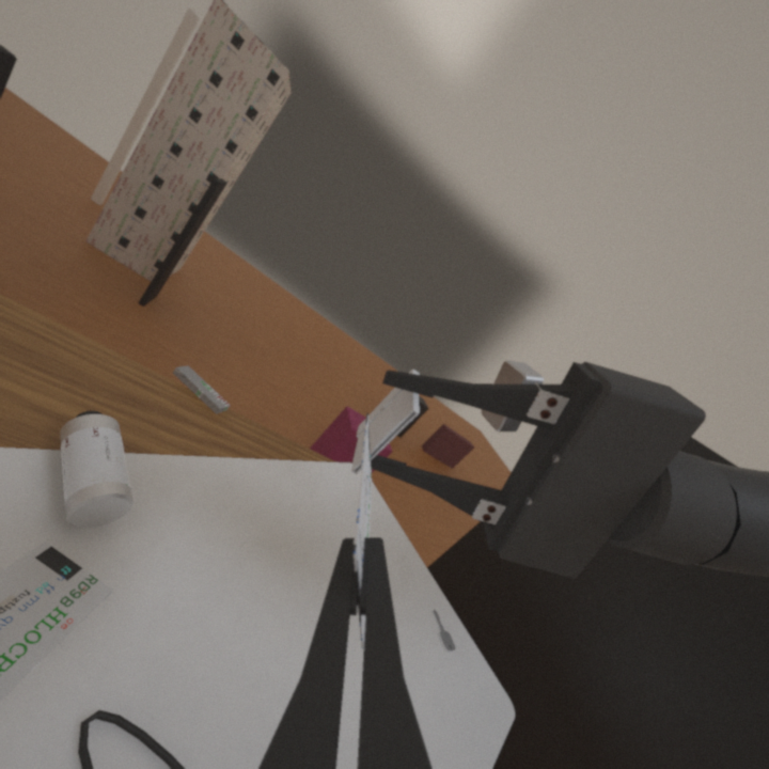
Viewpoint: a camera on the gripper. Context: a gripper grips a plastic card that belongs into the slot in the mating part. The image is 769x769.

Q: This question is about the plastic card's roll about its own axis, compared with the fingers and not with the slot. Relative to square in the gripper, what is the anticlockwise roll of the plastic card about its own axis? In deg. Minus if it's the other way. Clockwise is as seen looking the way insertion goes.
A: 0

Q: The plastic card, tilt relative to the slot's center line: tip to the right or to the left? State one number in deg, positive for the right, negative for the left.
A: -3

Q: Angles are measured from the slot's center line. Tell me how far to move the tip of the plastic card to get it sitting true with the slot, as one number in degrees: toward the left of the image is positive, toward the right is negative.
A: -3°

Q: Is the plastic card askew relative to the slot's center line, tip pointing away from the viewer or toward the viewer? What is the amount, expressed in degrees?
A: 1° away

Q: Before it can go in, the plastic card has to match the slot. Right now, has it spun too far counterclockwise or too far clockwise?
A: counterclockwise

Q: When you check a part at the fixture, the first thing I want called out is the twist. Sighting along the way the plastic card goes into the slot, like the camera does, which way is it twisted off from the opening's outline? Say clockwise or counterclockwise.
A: counterclockwise

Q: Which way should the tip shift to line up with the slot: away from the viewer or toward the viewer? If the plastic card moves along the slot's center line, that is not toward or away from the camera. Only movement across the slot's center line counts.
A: toward

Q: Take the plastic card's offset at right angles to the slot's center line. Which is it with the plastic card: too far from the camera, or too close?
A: Too far from the camera, 6.9 mm.

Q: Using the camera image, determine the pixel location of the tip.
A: [369, 453]

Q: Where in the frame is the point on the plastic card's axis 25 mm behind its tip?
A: [367, 484]

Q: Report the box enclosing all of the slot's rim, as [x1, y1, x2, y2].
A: [354, 412, 415, 472]

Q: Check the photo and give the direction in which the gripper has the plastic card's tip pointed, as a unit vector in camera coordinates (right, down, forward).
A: [0.00, -0.44, 0.90]

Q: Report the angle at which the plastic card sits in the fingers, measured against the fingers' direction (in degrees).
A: 4

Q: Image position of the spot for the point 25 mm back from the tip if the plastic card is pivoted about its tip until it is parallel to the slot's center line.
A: [364, 484]

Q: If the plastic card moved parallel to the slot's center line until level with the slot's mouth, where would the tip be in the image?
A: [369, 451]
